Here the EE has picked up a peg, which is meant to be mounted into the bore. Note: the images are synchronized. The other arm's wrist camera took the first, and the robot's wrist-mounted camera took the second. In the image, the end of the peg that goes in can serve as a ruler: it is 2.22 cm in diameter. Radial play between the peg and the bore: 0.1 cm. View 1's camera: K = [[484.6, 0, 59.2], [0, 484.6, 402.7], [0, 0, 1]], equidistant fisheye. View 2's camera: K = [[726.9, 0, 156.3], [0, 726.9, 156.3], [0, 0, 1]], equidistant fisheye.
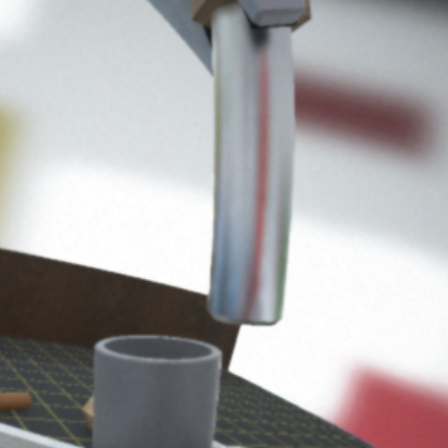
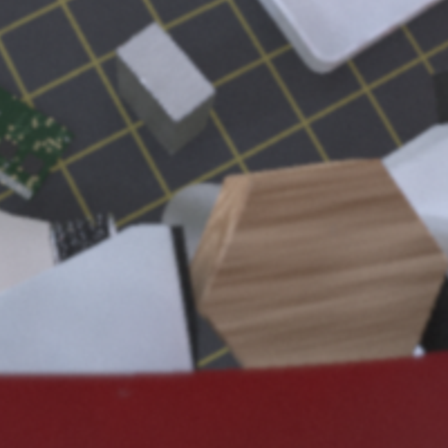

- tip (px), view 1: (244, 320)
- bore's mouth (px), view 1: (158, 347)
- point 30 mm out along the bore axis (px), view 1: (162, 210)
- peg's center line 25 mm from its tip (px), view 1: (251, 231)
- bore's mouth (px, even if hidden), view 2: (301, 316)
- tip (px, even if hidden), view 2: (202, 225)
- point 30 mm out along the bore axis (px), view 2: (332, 343)
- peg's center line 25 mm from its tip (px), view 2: (219, 233)
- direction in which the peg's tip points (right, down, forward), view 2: [-0.09, 0.02, 1.00]
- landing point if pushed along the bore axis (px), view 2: (201, 224)
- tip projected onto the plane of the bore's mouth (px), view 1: (243, 331)
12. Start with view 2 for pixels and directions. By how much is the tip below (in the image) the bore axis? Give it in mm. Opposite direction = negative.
-26.4
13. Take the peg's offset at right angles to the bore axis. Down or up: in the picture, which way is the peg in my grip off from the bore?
up
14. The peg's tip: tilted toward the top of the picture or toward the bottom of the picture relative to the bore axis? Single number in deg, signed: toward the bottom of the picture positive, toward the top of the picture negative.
0.9
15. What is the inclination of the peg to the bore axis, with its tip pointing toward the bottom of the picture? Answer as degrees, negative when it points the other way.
0.9
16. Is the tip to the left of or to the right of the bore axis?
left
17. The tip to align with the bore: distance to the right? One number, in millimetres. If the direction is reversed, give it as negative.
28.3
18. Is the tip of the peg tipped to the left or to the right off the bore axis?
left
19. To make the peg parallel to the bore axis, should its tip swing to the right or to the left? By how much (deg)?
2.3° right
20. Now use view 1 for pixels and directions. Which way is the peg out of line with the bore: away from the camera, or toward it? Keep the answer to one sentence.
It is out of line away from the camera.
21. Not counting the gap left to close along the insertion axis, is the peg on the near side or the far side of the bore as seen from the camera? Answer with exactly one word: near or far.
far
